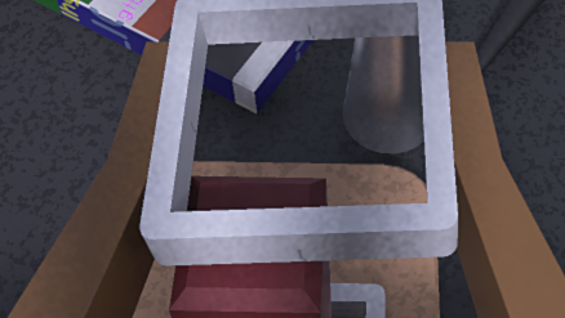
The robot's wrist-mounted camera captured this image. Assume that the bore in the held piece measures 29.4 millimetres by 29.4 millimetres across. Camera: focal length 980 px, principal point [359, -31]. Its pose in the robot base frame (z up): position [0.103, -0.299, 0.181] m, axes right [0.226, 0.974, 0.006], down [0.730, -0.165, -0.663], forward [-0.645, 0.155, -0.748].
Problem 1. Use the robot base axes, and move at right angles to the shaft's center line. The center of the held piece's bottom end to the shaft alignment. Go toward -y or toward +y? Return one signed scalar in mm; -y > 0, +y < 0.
9.6
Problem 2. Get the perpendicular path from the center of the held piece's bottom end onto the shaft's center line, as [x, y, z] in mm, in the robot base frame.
[10.6, -9.6, 0.0]
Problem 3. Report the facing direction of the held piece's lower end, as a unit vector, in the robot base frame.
[0.02, 0.08, -1.00]
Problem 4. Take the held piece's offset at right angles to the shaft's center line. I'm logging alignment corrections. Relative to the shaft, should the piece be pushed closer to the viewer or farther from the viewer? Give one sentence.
It should be pushed closer to the viewer.
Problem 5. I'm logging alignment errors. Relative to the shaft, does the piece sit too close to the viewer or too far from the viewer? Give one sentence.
It sits too far from the viewer.
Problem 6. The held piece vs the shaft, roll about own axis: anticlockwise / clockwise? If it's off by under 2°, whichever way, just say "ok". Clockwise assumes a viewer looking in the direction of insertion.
ok
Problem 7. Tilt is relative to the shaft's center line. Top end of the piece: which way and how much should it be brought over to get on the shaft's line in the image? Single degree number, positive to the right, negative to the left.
4°
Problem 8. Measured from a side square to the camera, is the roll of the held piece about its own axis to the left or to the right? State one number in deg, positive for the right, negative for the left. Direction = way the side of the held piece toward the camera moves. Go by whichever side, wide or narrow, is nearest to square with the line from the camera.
-12
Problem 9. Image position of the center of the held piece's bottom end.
[309, 130]
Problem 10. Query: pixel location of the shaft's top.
[250, 233]
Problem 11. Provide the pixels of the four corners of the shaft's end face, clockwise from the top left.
[200, 182], [309, 183], [303, 289], [185, 287]
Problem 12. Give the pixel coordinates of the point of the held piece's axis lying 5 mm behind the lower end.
[304, 108]
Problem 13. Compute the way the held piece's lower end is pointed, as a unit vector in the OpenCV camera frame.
[0.07, 0.66, 0.75]
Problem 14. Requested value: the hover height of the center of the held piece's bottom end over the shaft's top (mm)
3.6
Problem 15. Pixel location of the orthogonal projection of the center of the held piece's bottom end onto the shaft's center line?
[247, 219]
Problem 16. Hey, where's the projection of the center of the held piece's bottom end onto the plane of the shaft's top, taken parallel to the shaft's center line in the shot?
[310, 145]
